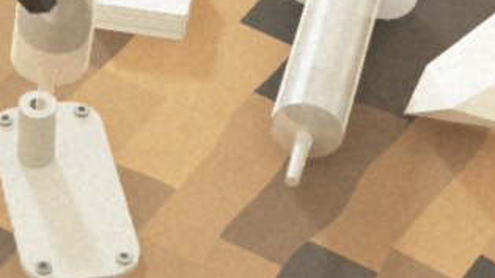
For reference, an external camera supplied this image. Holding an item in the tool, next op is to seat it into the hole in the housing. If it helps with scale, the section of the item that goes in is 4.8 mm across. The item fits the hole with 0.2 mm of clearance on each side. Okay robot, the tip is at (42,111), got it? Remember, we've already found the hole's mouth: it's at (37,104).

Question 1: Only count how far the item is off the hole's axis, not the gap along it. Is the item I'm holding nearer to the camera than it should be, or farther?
It's nearer than it should be.
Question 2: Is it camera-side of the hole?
Yes.
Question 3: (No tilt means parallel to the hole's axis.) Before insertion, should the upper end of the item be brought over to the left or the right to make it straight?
left
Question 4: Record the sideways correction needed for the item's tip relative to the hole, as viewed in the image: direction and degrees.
Right, 4°
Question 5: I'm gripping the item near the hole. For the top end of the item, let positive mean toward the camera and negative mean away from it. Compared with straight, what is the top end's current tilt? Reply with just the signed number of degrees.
2
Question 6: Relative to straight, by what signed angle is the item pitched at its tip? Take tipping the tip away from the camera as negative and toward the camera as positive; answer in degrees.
-2°
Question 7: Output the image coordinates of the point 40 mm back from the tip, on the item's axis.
(56,10)
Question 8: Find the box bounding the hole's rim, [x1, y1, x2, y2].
[29, 97, 46, 110]
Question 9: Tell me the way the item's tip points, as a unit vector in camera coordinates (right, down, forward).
[-0.05, 0.61, 0.79]
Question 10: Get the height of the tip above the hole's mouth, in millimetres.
5.2 mm
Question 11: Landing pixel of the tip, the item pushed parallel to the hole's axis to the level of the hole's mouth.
(41,124)
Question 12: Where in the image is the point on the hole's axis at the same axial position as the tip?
(38,91)
